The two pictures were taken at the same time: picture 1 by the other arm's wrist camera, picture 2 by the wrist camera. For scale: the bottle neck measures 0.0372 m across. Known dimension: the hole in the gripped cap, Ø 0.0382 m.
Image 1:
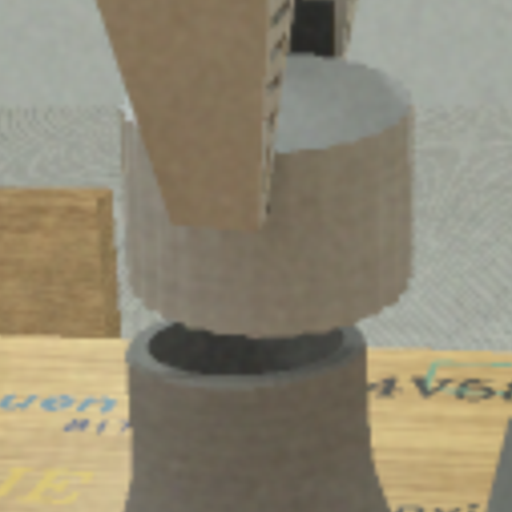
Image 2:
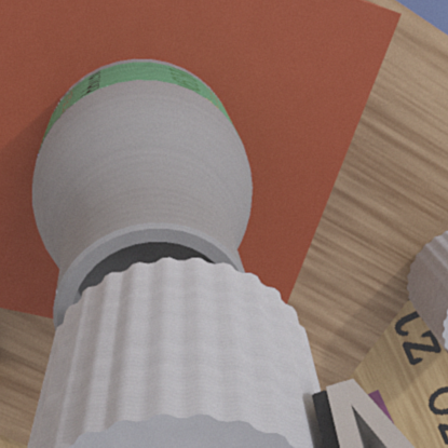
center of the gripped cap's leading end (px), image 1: (269, 271)
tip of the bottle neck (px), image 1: (245, 340)
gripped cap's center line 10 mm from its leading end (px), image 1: (268, 211)
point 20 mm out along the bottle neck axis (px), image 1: (238, 215)
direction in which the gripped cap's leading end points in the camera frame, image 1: [0.02, 0.96, 0.28]
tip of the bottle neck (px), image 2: (154, 315)
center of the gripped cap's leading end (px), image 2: (180, 363)
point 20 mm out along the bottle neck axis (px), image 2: (161, 396)
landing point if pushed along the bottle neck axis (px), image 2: (175, 324)
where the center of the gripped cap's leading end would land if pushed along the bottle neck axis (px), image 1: (272, 335)
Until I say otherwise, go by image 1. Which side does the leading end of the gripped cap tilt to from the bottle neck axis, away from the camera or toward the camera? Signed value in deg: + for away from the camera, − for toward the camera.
+8
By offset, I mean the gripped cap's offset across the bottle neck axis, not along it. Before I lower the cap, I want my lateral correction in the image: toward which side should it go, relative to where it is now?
The left.
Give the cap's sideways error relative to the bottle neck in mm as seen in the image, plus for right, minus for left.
+4.2 mm
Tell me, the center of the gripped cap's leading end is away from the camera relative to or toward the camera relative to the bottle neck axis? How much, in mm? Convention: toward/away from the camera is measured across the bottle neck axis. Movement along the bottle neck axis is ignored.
away, 1.7 mm
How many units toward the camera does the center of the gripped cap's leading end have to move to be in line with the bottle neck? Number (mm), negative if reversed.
+1.7
